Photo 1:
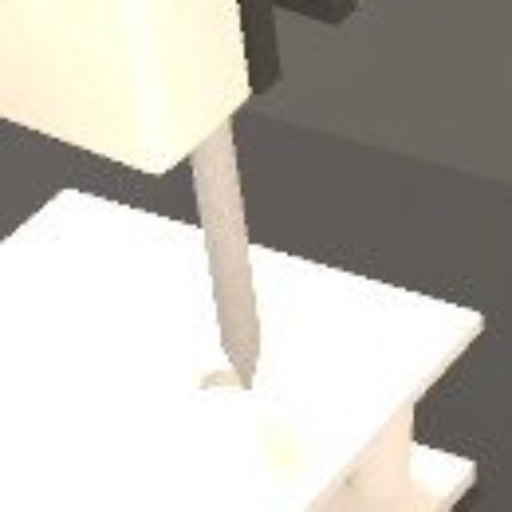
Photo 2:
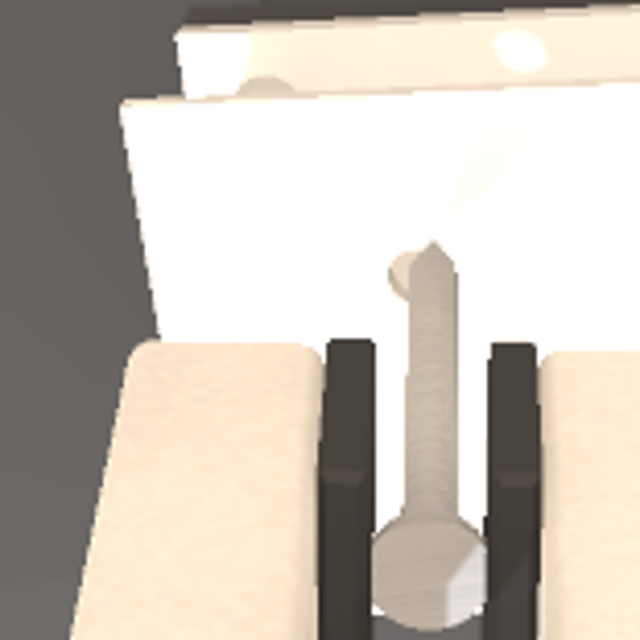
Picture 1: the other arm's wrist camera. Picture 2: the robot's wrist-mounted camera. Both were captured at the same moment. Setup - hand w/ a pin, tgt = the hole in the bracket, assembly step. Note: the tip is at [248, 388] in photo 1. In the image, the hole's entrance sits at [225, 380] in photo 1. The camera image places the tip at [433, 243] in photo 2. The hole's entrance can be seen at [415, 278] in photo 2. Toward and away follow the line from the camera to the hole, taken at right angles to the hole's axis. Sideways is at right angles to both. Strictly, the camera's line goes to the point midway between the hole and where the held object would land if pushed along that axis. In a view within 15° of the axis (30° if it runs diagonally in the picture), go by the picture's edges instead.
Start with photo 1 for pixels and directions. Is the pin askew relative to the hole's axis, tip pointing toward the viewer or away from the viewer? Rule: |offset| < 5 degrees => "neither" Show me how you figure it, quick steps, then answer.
Tip at [248, 388]
20 mm back along its center line: [214, 169]
If it were straight, that would be at [250, 145]
The difference has a component of 20.3 px toward the viewer
At about 7.55 px/mm, that's 20.3 / 7.55 = 2.7 mm
Its tail end leans asin(2.7 / 20) = 8° that way, so its tip points away from the viewer
=> Away

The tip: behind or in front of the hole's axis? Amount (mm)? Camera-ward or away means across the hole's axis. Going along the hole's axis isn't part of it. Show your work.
Photo 1: tip at [248, 388], hole at [225, 380]
Photo 2: tip at [433, 243], hole at [415, 278]
Let g be the gap along the axis, d the offset away from photo 1's camera, and s the offset to the right in photo 1
s ≈ 1.7 mm
In photo 1 it looks -0.6 mm out along the axis: 0.82 g + 0.57 d = -0.6
In photo 2 it looks 0.0 mm across the axis (right is positive): -0.51 d - 0.86 s = 0.0
Solving: g = 1.3 mm, d = -2.9 mm
=> 2.9 mm in front

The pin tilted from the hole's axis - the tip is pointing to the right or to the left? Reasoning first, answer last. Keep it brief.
Tip at [248, 388]
20 mm back along its center line: [214, 169]
If it were straight, that would be at [250, 145]
The difference has a component of 35.5 px to the left
At about 14.87 px/mm, that's 35.5 / 14.87 = 2.4 mm
Its tail end leans asin(2.4 / 20) = 7° that way, so its tip points to the right
=> Right

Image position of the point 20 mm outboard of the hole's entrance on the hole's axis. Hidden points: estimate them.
[225, 140]

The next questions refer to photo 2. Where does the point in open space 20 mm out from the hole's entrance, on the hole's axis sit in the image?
[349, 418]

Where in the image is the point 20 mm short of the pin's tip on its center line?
[431, 389]

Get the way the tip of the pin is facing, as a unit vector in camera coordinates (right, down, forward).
[-0.02, -0.53, 0.85]

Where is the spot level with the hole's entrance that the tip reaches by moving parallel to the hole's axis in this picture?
[437, 235]

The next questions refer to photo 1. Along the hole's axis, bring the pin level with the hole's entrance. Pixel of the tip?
[248, 404]
